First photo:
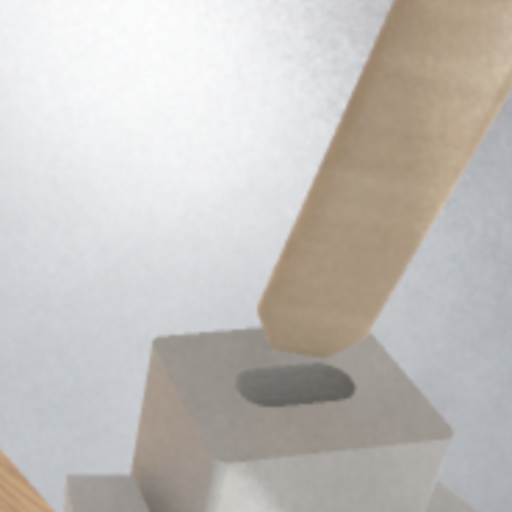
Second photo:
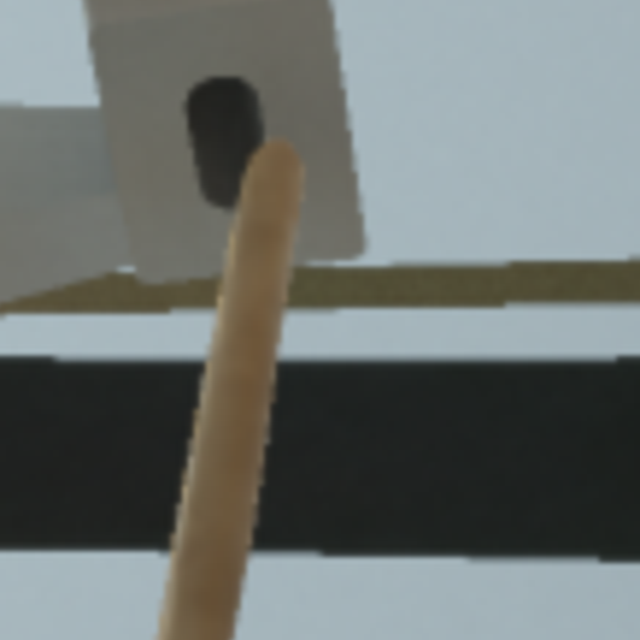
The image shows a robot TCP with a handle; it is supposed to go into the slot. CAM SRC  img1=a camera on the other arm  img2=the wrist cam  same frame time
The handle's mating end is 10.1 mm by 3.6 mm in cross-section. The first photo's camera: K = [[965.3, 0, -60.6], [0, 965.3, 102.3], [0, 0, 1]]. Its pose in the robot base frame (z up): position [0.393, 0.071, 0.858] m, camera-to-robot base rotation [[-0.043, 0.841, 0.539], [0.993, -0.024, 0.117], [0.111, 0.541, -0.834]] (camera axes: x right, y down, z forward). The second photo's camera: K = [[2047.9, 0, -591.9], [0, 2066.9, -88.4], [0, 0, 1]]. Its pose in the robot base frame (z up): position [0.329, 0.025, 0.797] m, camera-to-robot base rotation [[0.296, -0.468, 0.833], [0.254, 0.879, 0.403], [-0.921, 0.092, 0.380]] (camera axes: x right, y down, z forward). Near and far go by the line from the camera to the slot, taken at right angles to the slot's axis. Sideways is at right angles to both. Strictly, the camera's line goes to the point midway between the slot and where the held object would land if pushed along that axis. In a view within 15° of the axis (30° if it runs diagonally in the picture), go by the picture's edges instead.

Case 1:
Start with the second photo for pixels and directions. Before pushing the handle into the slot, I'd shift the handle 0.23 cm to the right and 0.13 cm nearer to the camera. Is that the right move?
No. That move goes the wrong way. Tilt the handle's tail end 14 deg to the right, pivoting on its leading end. Twist it 18 deg anticlockwise, as seen from its tail end. Move the handle 0.23 cm to the left and 0.13 cm nearer to the camera. Then push it straight in.
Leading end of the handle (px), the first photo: [299, 344]
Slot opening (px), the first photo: [294, 384]
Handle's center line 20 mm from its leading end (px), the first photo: [373, 199]
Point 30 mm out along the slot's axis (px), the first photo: [368, 98]
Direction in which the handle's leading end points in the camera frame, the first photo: [-0.06, 0.76, 0.65]
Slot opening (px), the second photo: [228, 144]
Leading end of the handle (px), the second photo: [272, 172]
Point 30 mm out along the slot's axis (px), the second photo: [303, 425]
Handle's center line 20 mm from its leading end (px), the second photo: [241, 356]
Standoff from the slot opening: 0.26 cm
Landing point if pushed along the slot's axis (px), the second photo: [266, 152]
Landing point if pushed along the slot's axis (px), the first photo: [293, 365]
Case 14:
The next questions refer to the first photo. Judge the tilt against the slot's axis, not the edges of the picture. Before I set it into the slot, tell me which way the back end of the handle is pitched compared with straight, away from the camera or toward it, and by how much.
Toward the camera by 12°
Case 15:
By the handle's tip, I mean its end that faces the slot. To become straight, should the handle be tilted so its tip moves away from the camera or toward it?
It should be tilted so its tip moves toward the camera.
